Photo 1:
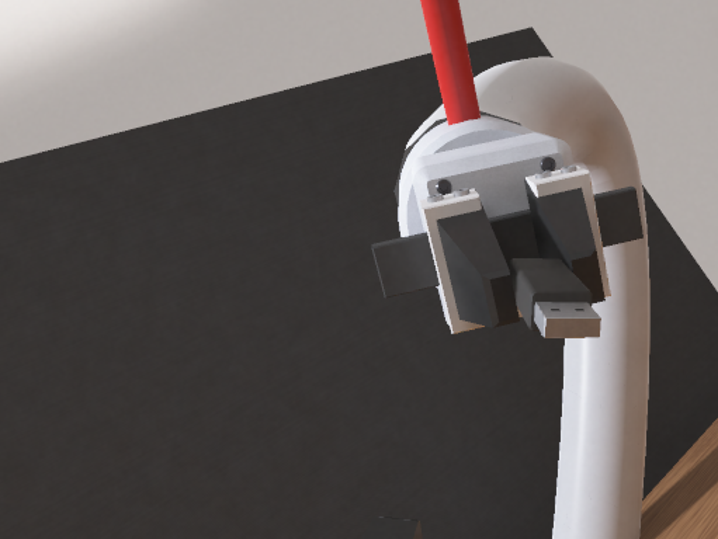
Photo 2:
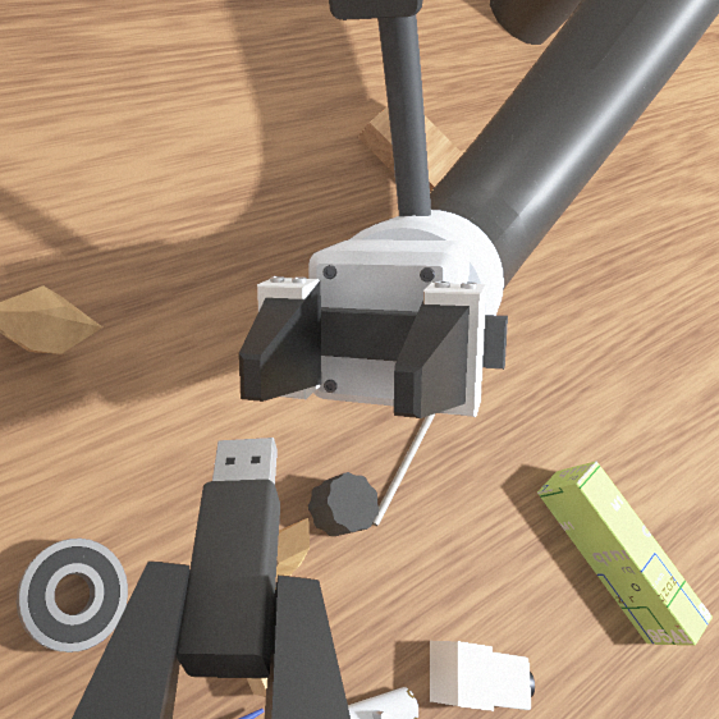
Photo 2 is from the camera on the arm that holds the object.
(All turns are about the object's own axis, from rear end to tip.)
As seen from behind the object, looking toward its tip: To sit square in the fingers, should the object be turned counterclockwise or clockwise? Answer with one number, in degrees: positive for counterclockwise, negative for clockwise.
-14
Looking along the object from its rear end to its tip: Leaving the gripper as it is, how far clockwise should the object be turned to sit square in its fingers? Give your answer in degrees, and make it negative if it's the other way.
+14
